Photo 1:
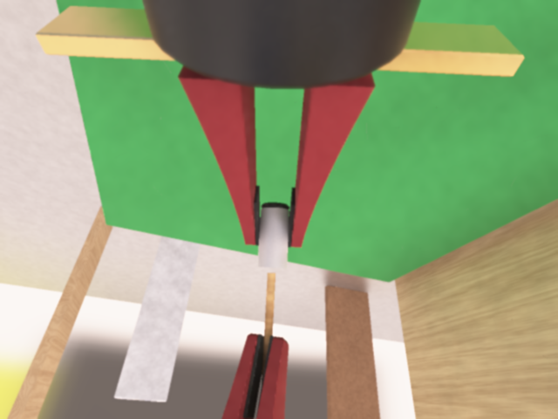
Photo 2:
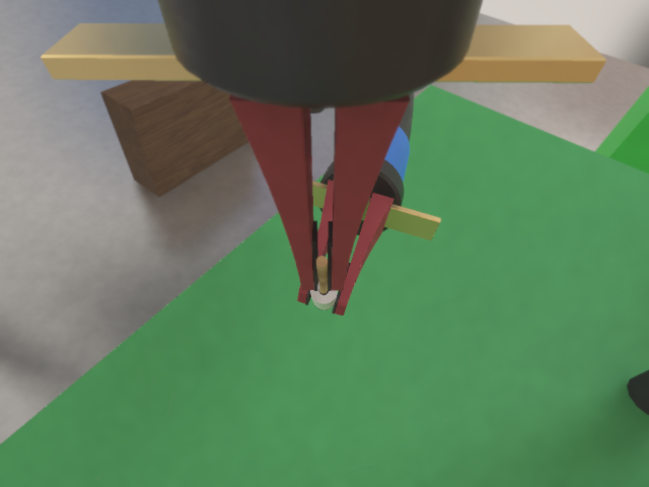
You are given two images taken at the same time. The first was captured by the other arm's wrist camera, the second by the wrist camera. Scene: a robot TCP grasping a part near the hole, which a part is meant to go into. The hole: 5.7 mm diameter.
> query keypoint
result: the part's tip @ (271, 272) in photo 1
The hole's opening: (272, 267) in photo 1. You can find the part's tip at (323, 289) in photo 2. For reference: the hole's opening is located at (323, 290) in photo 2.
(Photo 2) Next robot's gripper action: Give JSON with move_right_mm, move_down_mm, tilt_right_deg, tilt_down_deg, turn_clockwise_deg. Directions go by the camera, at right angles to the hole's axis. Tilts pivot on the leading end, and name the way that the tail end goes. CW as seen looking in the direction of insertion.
{"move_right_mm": 0.2, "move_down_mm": -0.3, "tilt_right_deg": 0, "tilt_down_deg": 0, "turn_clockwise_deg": 0}
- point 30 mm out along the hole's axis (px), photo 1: (268, 326)
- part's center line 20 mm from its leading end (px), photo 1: (269, 311)
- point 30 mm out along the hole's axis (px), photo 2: (323, 280)
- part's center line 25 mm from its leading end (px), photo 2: (323, 281)
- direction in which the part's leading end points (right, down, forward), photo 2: [0.01, 0.28, 0.96]
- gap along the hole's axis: 2.9 mm
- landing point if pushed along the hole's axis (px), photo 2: (323, 290)
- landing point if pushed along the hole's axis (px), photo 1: (271, 267)
